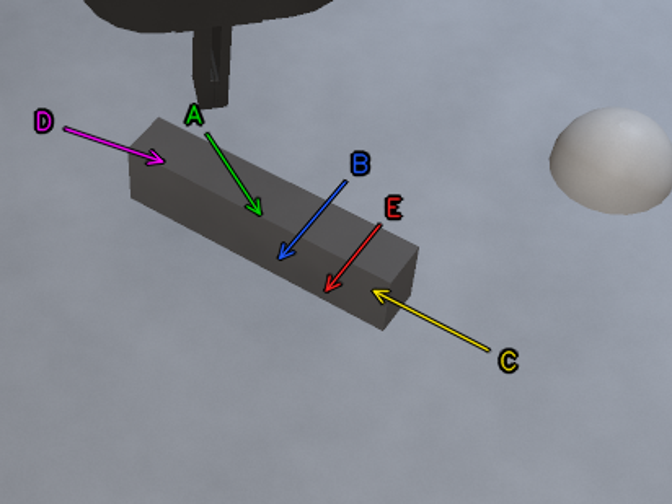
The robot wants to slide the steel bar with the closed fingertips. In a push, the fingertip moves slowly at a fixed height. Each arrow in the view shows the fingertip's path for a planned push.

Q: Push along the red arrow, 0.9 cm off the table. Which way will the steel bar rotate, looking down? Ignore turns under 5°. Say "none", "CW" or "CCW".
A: CW

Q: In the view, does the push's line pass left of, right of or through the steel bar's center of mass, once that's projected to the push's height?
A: Right of it

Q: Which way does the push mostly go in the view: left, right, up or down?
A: down

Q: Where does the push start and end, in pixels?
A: From [379, 225] to [326, 290]
